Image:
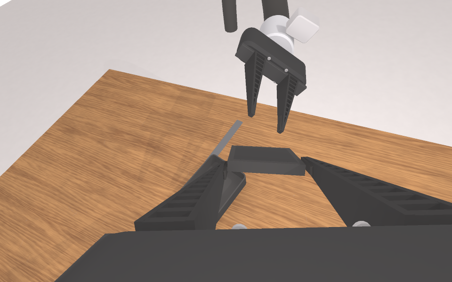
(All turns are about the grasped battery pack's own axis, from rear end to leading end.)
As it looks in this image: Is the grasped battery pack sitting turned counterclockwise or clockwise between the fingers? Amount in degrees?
Clockwise, 6°
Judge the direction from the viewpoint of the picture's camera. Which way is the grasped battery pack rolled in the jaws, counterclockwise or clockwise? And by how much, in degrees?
Clockwise, 6°
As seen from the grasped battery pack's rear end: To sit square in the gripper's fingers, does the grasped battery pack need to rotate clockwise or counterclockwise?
Counterclockwise
